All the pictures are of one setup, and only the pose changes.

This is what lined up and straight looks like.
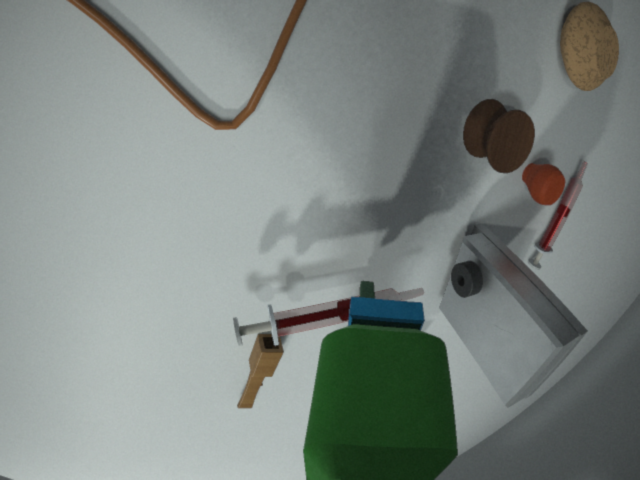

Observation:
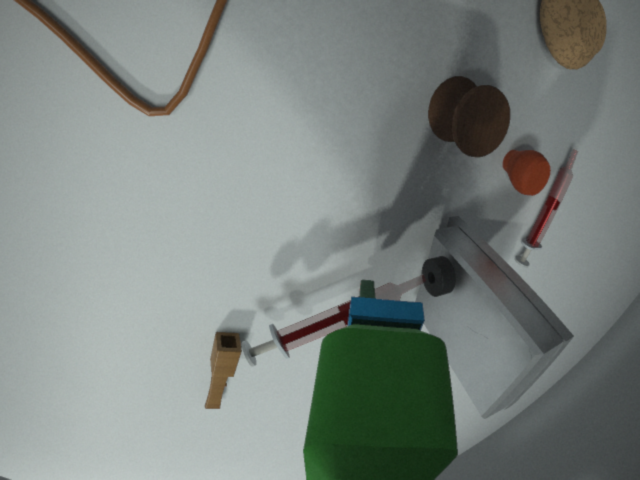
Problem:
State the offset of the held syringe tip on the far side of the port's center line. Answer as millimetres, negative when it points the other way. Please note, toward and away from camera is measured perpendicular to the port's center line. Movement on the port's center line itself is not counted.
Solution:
1.0

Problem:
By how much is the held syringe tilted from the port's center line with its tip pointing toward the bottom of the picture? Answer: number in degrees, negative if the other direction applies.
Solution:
-11.4

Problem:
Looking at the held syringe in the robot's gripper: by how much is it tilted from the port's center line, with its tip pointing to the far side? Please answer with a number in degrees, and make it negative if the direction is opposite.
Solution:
-11.0

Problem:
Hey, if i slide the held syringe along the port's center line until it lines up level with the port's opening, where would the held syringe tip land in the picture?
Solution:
(429, 276)

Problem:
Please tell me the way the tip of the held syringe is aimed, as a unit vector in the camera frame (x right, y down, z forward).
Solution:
[0.92, -0.38, 0.09]

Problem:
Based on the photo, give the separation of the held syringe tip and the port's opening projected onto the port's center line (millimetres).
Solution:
3.5 mm

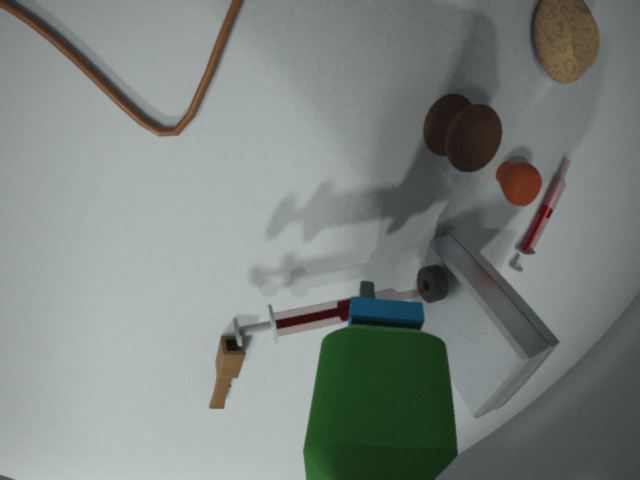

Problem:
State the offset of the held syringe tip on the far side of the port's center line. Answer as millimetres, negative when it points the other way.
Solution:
-2.0

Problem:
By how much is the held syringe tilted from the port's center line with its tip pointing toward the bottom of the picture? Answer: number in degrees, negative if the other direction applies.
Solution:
0.0

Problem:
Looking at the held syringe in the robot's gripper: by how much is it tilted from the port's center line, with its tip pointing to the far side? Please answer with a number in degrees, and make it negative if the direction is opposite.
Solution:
0.0

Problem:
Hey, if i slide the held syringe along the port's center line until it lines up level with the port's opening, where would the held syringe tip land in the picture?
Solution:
(428, 289)

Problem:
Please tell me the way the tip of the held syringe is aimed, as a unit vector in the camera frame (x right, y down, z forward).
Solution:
[0.96, -0.16, 0.24]

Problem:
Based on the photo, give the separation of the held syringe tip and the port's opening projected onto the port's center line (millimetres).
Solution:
3.9 mm

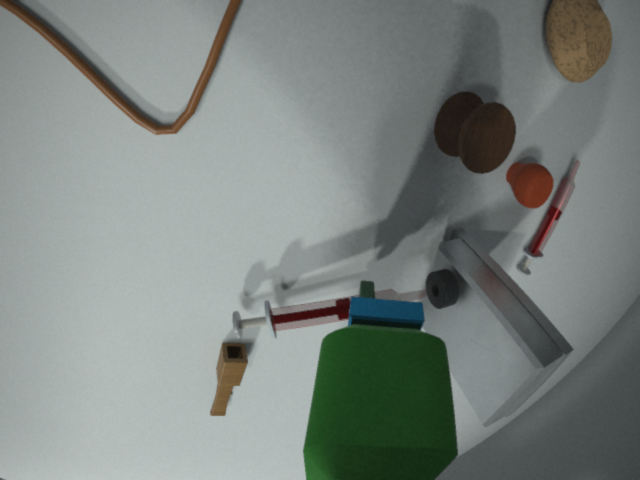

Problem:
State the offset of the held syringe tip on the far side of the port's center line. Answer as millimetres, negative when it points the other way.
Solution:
0.0

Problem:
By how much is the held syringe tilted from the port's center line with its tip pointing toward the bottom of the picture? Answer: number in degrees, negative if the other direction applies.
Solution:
3.0

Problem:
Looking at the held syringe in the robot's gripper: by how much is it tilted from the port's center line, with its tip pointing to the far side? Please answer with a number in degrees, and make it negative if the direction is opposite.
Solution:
-9.1

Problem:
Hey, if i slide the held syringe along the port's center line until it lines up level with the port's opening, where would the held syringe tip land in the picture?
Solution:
(435, 290)

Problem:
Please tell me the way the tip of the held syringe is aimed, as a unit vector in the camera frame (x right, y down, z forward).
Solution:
[0.99, -0.15, 0.07]

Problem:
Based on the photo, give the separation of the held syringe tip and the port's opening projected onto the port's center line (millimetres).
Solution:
5.8 mm

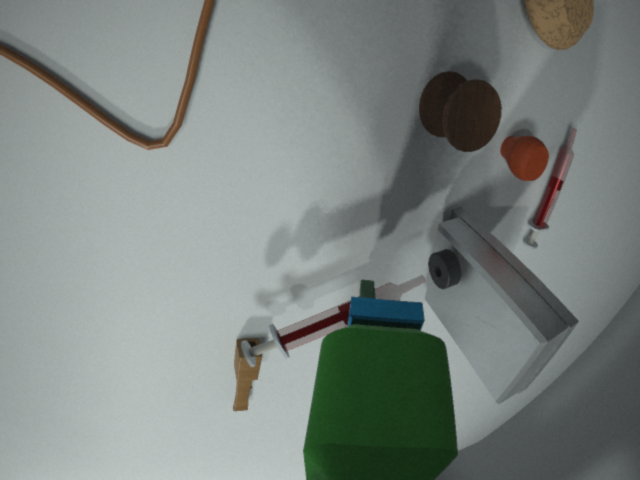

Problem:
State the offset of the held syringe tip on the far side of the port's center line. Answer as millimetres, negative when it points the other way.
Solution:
-0.8

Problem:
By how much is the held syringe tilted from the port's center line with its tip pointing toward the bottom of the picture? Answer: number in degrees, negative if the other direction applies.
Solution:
-6.3

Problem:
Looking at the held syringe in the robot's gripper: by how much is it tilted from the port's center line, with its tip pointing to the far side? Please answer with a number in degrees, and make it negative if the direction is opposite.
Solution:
-6.1

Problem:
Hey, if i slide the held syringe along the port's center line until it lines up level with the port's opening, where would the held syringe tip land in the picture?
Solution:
(439, 273)

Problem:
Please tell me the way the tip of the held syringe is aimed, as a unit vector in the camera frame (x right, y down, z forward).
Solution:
[0.92, -0.38, 0.10]

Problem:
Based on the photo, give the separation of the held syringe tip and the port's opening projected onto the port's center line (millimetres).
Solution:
8.7 mm

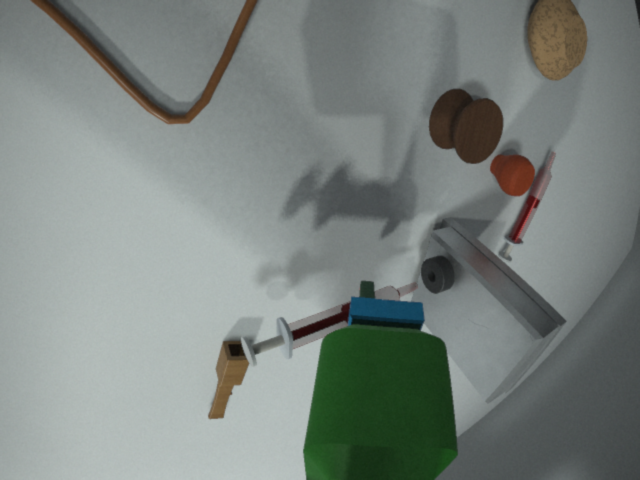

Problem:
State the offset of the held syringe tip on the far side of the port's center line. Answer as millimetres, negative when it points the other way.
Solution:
4.8

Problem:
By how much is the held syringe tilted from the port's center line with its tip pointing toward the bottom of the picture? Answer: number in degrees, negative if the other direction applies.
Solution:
-4.5

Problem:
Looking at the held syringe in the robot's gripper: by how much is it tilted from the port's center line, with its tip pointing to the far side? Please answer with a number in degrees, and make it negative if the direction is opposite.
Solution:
6.7

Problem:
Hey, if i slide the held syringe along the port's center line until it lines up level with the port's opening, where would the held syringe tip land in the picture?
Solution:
(427, 281)

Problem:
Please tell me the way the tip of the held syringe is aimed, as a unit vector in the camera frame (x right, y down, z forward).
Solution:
[0.86, -0.23, 0.46]

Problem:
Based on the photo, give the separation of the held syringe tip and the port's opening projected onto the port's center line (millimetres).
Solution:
7.6 mm
